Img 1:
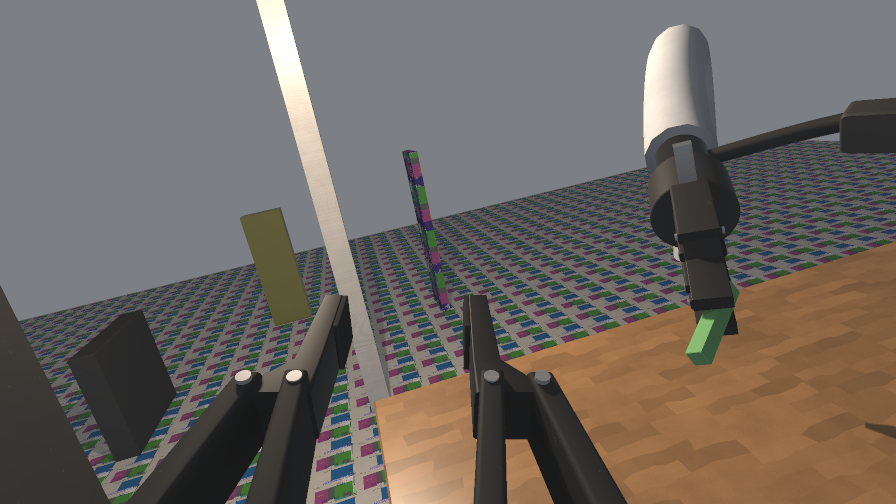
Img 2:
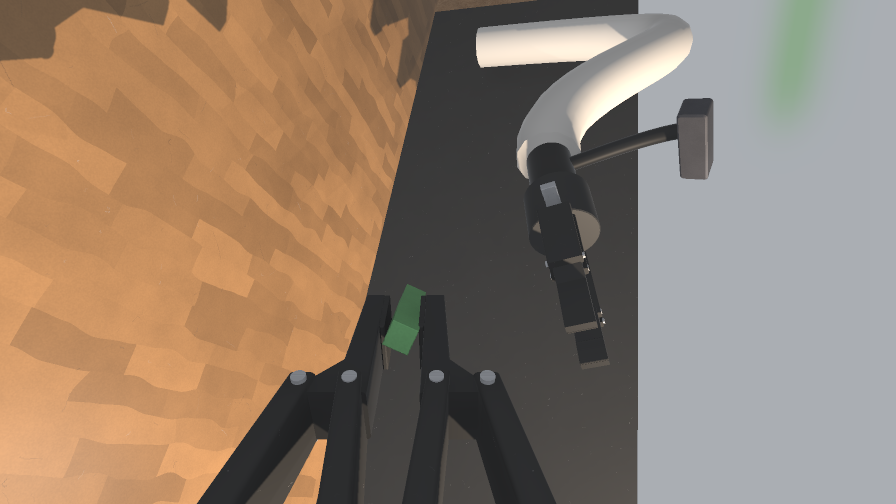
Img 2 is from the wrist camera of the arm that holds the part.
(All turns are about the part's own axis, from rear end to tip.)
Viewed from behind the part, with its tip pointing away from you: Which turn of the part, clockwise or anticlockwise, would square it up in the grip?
anticlockwise
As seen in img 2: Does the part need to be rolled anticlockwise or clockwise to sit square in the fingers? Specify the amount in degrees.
anticlockwise, 25°
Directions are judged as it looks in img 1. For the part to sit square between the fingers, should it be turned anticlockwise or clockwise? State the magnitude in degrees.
clockwise, 25°
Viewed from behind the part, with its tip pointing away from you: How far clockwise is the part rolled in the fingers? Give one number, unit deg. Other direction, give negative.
25
